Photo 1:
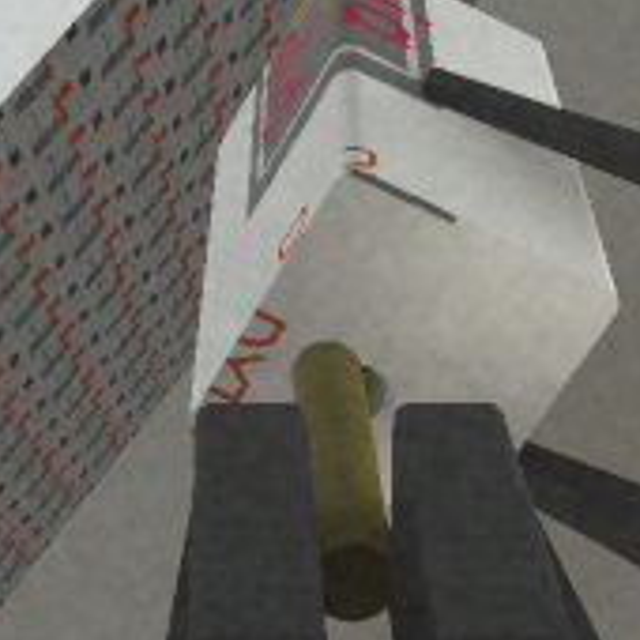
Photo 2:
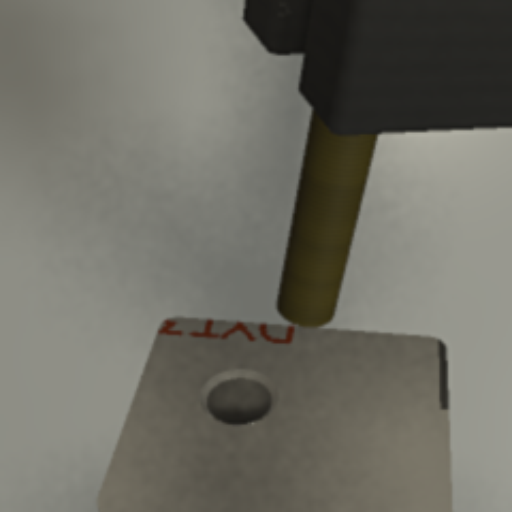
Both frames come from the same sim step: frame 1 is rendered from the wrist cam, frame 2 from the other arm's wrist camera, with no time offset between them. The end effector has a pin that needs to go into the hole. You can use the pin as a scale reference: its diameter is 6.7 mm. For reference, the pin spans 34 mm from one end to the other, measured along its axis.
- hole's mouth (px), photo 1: [349, 398]
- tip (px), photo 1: [326, 372]
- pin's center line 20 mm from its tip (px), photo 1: [340, 483]
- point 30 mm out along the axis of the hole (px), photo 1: [355, 610]
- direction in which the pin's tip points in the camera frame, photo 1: [0.00, -0.23, 0.97]
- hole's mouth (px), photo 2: [239, 396]
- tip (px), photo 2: [305, 308]
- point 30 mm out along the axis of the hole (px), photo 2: [227, 164]
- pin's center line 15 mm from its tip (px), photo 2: [329, 194]
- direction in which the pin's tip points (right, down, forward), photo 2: [-0.13, 0.76, 0.63]
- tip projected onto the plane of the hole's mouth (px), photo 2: [304, 363]
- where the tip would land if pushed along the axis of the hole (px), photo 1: [326, 322]
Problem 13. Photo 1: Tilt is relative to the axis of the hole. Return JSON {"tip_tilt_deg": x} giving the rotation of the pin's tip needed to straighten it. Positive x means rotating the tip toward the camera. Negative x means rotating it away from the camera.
{"tip_tilt_deg": 8.2}
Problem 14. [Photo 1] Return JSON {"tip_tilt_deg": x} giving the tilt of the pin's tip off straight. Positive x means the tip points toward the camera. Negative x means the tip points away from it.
{"tip_tilt_deg": -8.2}
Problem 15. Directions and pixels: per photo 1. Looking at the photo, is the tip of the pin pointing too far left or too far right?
It's pointing too far left.
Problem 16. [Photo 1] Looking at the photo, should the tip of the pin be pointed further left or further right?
It should be pointed further right.
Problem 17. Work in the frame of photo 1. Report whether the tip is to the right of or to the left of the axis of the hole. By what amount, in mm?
2.1 mm left
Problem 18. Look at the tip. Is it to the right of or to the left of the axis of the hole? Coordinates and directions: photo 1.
left
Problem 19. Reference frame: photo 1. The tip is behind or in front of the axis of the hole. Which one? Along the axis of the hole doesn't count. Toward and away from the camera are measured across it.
in front
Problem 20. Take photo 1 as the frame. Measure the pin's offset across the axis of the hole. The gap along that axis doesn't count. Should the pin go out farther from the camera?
Yes
